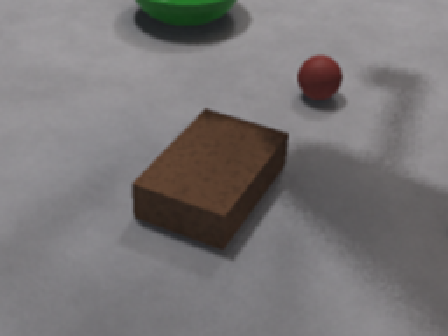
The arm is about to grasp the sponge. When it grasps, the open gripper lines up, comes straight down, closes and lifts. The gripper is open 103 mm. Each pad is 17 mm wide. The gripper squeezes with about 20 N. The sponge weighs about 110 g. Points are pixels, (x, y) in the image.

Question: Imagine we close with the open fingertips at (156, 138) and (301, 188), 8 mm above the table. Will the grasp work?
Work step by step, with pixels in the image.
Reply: Way in: clear.
The fingers overlap it by 17 mm from their tips.
Width at the pads: 58 mm
Once gripped, the pads press on it head-on.
Weight: about 110 g
Center of mass: (213, 174), 20 mm horizontally from the middle of where it's gripped
The pads can hold that.
Answer: Yes.
